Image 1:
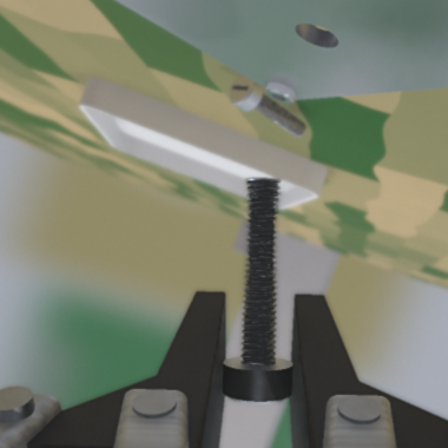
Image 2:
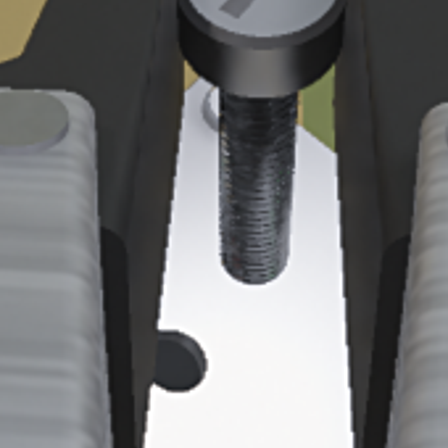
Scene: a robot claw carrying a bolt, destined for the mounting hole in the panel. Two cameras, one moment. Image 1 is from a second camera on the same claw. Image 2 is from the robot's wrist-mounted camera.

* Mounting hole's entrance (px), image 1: x=316, y=36
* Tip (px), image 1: x=263, y=178
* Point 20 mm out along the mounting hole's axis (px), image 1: x=273, y=160
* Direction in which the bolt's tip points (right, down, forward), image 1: [0.03, -0.99, -0.12]
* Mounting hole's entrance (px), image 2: x=173, y=361
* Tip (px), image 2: x=254, y=258
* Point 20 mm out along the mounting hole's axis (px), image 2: x=236, y=273
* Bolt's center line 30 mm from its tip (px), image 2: x=260, y=27
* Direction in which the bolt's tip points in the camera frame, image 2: [-0.02, 0.73, 0.68]
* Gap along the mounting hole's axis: 23.2 mm
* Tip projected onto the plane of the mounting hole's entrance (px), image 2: x=179, y=362
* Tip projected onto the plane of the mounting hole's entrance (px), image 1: x=313, y=34
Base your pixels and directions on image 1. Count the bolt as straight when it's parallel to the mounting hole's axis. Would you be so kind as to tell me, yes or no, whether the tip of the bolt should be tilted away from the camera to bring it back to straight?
Yes
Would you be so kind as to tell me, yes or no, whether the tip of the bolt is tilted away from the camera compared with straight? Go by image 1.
No
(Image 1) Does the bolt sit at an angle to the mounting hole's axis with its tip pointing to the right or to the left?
Left
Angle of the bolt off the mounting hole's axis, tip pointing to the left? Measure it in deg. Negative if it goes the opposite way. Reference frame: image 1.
+18
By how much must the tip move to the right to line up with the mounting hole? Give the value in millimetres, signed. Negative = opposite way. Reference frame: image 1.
+0.5
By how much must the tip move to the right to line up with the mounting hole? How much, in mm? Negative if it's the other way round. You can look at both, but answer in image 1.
+0.5
